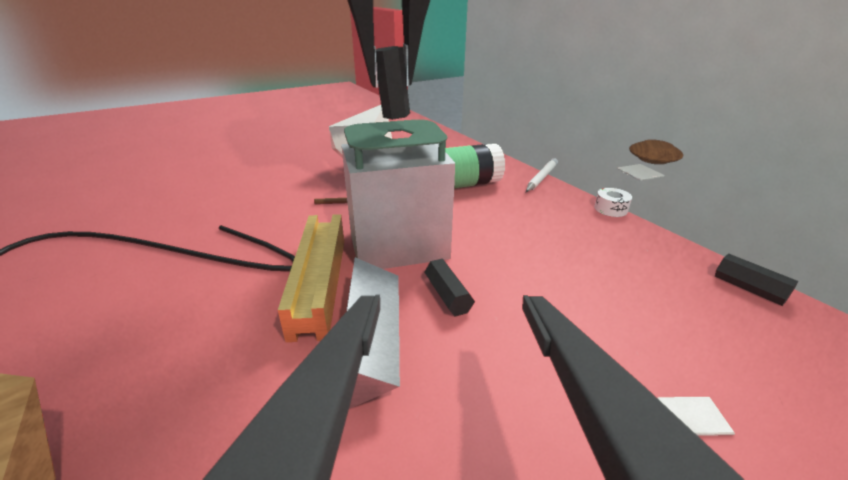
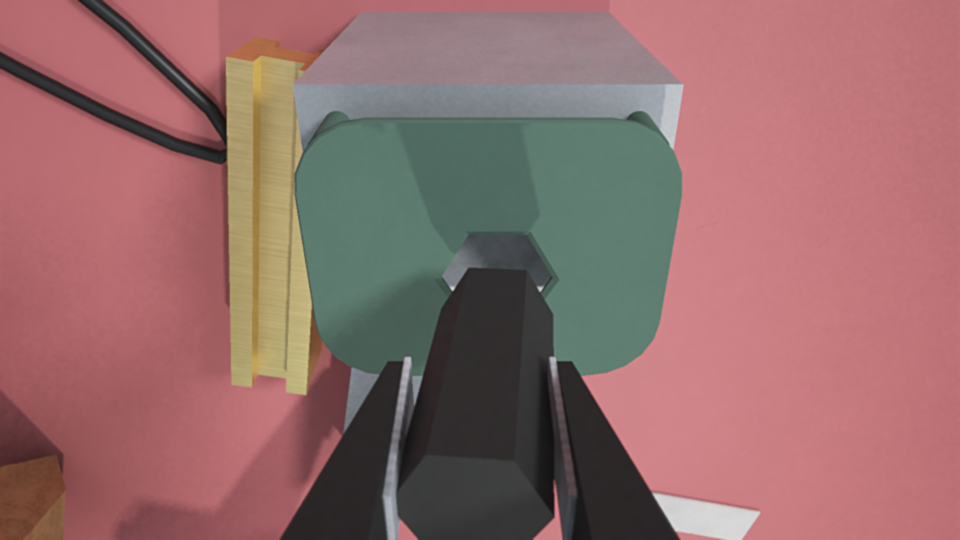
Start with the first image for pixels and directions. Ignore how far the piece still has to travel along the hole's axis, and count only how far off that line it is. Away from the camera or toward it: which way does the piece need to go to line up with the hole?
toward

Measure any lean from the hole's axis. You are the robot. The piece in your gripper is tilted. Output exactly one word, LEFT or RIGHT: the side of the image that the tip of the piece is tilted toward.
RIGHT

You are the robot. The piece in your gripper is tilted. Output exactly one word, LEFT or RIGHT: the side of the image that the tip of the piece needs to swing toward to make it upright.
LEFT
